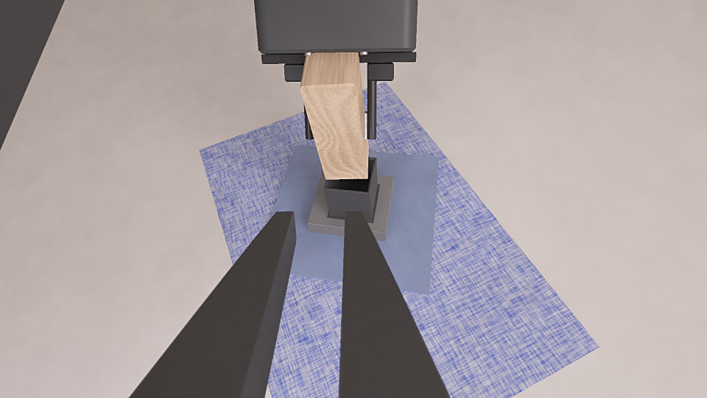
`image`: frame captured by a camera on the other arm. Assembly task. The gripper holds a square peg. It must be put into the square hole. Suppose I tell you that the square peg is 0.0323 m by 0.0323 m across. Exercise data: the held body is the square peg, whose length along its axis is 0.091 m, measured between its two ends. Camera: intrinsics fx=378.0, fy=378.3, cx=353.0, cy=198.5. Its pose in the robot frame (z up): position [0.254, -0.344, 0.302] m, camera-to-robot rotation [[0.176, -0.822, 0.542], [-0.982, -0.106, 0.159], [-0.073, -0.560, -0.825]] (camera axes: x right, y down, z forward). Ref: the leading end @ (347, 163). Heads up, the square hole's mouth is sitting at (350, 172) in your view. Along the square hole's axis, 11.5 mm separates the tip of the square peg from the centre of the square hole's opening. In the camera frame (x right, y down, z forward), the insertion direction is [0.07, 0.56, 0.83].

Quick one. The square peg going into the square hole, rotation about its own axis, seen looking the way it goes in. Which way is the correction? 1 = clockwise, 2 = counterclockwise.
1
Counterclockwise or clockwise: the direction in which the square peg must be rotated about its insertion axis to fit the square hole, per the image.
clockwise
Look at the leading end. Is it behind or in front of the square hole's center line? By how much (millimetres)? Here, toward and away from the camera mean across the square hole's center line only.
behind, 1 mm
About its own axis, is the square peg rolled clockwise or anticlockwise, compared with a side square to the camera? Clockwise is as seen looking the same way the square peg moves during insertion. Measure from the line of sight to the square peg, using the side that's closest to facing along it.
clockwise
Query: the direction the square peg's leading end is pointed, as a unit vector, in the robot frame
[0.03, -0.03, -1.00]
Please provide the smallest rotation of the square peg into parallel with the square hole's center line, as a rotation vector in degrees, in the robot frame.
[2, 1, 0]
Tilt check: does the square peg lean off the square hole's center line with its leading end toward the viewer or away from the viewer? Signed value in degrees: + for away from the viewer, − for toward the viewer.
0.9
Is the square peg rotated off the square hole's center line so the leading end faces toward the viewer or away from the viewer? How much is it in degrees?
away, 0.9°
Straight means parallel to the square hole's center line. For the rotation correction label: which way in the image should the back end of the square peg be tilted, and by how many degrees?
Right, 2.0°
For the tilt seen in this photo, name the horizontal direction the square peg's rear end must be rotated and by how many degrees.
Right, 2.0°
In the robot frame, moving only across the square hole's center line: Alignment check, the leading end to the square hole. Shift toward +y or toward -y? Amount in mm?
-y, 1 mm
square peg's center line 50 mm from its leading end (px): (339, 117)
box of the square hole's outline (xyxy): [326, 155, 373, 191]
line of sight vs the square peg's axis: 38.9°
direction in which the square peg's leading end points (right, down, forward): [0.11, 0.54, 0.83]
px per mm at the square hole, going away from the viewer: 1.0
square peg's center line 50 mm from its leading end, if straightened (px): (341, 116)
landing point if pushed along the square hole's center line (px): (349, 172)
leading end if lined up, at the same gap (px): (349, 163)
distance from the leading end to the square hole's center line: 1 mm
